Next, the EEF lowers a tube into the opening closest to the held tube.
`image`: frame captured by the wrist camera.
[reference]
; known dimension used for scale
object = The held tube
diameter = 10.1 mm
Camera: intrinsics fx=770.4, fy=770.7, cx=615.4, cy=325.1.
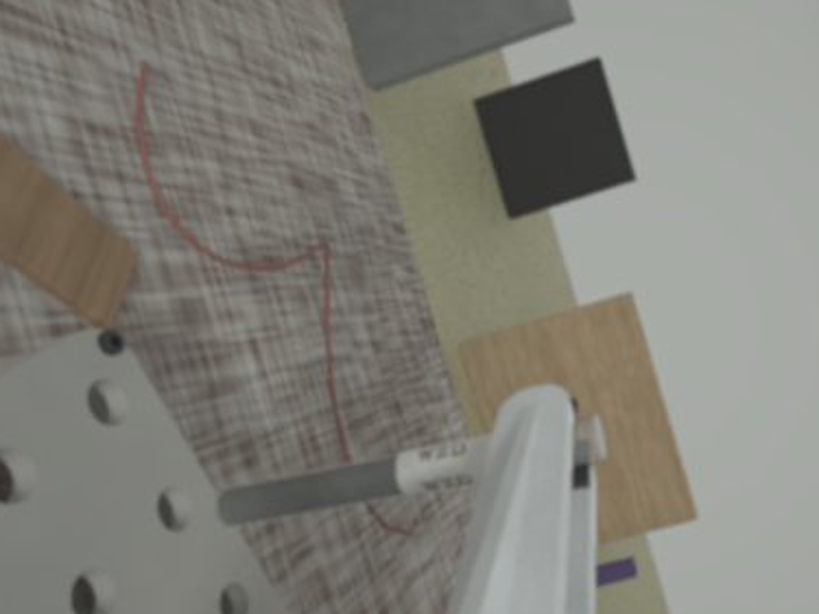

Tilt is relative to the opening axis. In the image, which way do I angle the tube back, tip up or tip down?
Tip down
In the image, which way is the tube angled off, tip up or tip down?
Tip up
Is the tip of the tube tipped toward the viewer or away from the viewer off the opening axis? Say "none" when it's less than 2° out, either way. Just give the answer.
none
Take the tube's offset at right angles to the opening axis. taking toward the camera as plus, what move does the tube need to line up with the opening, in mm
+2.3 mm
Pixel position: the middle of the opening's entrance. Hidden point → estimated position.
[174, 509]
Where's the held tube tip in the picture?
[224, 508]
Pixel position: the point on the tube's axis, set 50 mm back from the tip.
[422, 470]
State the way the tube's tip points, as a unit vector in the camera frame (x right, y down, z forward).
[-0.97, 0.20, 0.13]
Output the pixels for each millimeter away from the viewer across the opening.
3.1
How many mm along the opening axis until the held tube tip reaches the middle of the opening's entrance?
10.8 mm
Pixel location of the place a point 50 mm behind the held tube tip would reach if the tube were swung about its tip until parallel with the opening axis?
[418, 454]
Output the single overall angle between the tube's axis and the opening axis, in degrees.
4°
